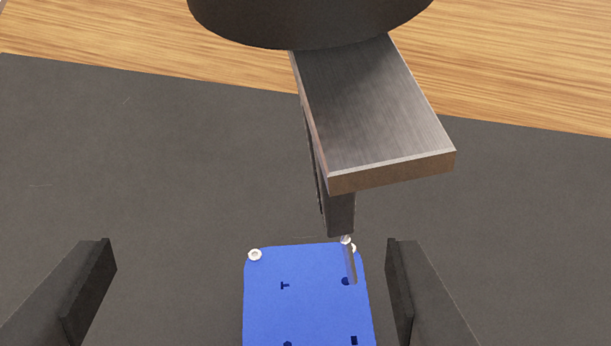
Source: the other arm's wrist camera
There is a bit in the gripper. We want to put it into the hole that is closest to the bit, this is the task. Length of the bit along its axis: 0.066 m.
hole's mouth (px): [346, 281]
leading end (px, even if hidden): [353, 281]
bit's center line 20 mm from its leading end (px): [347, 253]
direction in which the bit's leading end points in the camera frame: [0.18, 0.74, 0.65]
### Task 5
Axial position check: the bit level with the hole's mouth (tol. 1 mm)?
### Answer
no
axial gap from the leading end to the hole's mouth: 1.04 cm
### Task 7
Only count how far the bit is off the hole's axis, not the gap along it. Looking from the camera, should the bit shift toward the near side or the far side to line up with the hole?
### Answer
Far side
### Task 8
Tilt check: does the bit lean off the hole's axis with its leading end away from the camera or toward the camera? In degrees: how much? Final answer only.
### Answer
4.5 degrees toward
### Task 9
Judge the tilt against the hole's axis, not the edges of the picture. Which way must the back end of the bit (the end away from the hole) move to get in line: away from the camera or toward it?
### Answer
Toward it
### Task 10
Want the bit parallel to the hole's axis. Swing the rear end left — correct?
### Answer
no
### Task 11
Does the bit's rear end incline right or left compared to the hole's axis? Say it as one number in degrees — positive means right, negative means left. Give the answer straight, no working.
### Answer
-9.8
